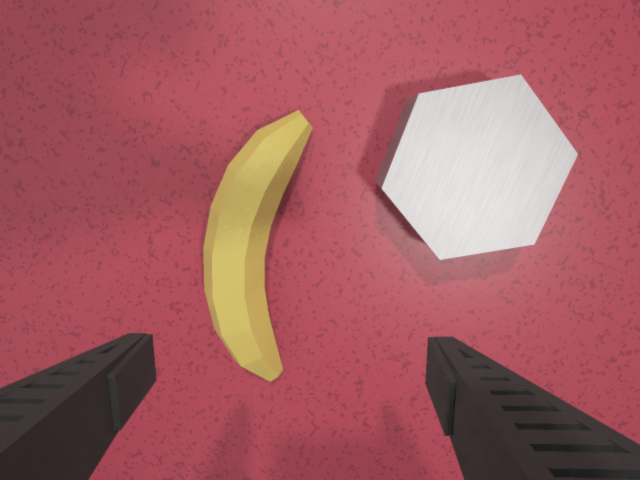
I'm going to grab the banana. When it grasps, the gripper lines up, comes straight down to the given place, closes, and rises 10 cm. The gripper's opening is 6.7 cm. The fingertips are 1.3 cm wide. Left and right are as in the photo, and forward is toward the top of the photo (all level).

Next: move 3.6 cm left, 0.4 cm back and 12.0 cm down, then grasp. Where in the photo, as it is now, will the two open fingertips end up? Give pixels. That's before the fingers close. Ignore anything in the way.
(175, 253) and (306, 254)

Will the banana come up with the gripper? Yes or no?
Yes

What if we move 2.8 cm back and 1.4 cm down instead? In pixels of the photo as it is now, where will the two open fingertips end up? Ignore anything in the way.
(181, 422) and (411, 426)

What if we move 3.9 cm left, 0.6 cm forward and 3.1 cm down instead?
(66, 291) and (279, 293)
